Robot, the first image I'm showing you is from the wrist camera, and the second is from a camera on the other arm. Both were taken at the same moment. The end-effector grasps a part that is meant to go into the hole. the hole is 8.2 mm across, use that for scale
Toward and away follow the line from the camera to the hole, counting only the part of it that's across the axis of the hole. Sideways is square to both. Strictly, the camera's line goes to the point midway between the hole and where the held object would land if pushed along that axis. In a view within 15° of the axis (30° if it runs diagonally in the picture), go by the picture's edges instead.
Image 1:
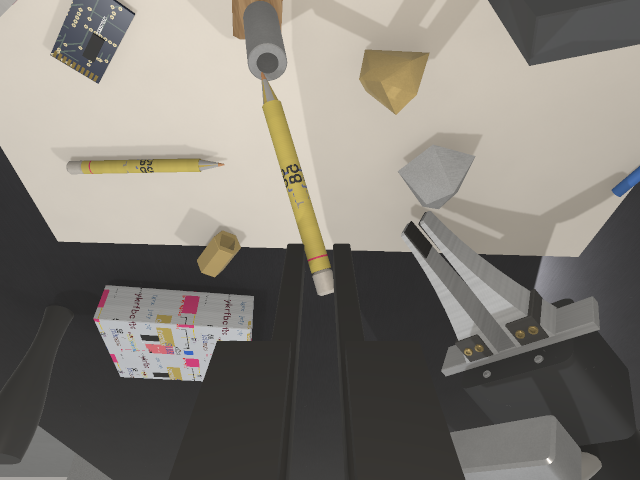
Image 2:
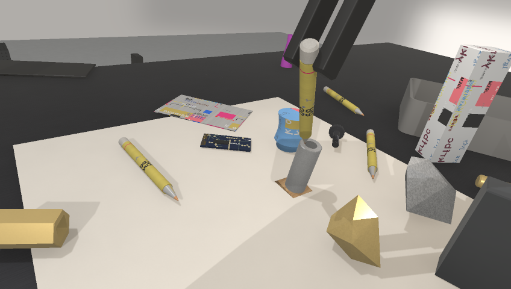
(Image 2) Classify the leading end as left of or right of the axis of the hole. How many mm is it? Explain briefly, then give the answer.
Leading end at (304, 143), hole at (310, 144)
Gap along the axis ≈ 0.3 mm
Pushed straight in, it lands at (304, 143)
Its miss has a component of 6.1 px left
Scale that way ≈ 1.59 px/mm
Offset = 6.1 / 1.59 = 3.8 mm
Answer: Left, 3.8 mm

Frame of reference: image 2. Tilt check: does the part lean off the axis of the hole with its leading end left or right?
Right

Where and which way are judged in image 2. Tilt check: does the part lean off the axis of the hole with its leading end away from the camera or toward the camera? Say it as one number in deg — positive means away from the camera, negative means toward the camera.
32

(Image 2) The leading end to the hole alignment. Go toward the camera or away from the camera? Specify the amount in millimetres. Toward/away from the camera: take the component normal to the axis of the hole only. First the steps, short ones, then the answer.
Image 2: leading end at (304, 143), hole at (310, 144)
Image 1: leading end at (261, 72), hole at (267, 63)
Let g be the gap along the axis, d the offset away from image 2's camera, and s the offset to the right in image 2
s ≈ -3.8 mm
In image 2 it looks -0.6 mm out along the axis: 0.84 g + 0.54 d + 0.01 s = -0.6
In image 1 it looks 2.9 mm out along the axis: 0.47 g - 0.78 d - 0.41 s = 2.9
Solving: g = 0.3 mm, d = -1.5 mm
Answer: Away, 1.5 mm
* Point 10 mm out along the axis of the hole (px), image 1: (269, 77)
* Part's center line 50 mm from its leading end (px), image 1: (299, 196)
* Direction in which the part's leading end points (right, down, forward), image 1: [-0.29, -0.95, 0.12]
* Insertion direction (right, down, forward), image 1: [-0.15, -0.76, 0.63]
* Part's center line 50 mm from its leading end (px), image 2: (307, 98)
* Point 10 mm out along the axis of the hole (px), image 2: (315, 131)
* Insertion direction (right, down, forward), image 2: [-0.19, 0.78, 0.59]
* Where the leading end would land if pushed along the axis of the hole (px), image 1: (261, 72)
